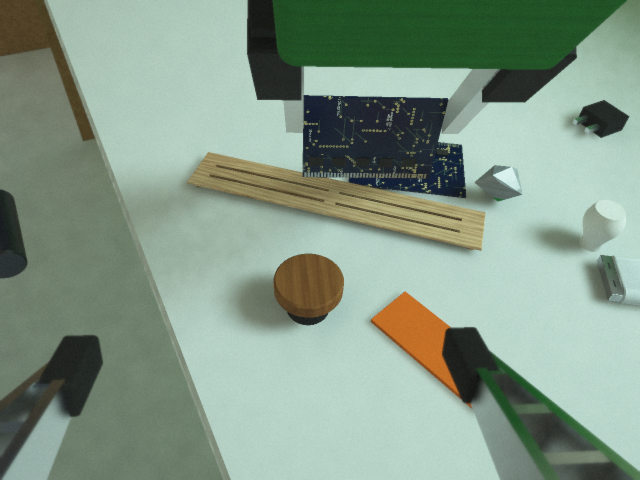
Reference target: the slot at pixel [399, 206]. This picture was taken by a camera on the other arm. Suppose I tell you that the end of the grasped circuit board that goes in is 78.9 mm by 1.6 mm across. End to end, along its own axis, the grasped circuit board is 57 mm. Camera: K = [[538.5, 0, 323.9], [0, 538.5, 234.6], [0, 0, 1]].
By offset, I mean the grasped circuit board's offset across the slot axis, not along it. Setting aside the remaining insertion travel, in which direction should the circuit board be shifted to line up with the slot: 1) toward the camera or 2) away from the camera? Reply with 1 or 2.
1
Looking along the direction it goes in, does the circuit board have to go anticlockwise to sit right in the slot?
No
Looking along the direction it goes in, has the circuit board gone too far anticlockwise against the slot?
Yes
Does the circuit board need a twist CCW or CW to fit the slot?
It needs a 17° twist CW.
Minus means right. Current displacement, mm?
23.6 mm
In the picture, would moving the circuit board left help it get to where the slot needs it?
No
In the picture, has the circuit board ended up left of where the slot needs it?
Yes
